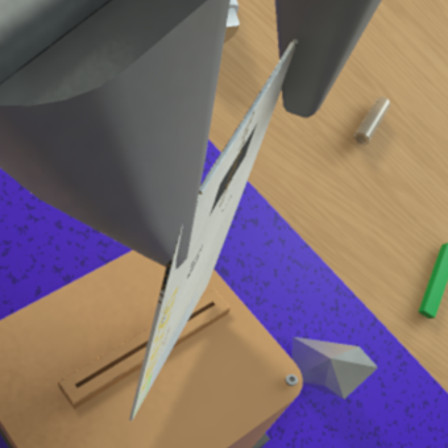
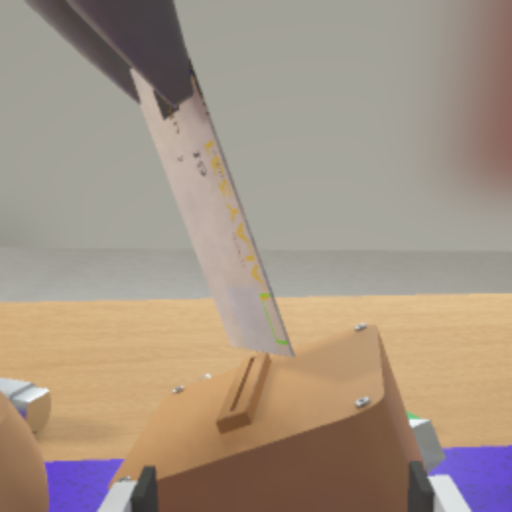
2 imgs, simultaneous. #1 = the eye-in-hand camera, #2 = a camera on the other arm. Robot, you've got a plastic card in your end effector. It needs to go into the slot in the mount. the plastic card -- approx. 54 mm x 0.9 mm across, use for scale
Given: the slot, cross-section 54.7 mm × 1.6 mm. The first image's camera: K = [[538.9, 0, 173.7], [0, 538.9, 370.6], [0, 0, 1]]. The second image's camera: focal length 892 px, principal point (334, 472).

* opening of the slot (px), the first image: (148, 342)
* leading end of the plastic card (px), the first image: (170, 347)
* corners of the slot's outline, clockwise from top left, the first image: (76, 383), (211, 302), (214, 305), (79, 387)
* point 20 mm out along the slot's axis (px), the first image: (153, 310)
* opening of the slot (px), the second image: (243, 381)
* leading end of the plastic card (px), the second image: (260, 351)
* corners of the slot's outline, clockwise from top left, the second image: (250, 358), (255, 356), (235, 409), (229, 411)
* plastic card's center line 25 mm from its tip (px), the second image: (230, 270)
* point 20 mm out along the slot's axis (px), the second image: (218, 319)
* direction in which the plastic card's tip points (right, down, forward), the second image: [0.32, 0.89, 0.32]
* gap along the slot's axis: 6.5 mm
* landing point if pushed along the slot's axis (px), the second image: (268, 371)
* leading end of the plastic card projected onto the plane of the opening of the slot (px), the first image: (168, 356)
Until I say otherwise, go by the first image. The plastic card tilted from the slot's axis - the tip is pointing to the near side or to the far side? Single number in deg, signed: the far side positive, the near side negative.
-1
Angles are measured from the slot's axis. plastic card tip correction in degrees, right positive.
2
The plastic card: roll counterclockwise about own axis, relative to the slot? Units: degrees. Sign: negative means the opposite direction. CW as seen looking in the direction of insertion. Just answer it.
+28
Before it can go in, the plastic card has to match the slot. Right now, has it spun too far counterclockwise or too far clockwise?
counterclockwise
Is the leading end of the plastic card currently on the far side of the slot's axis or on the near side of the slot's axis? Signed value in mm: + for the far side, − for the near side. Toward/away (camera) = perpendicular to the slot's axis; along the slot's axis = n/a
-3.7
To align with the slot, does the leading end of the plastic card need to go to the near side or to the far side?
far side
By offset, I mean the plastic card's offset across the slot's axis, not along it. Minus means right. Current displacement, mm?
-7.2 mm
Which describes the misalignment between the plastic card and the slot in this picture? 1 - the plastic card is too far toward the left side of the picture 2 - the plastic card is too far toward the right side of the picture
2
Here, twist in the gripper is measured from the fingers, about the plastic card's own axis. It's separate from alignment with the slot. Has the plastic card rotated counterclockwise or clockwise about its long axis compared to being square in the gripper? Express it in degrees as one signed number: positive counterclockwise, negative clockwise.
+10
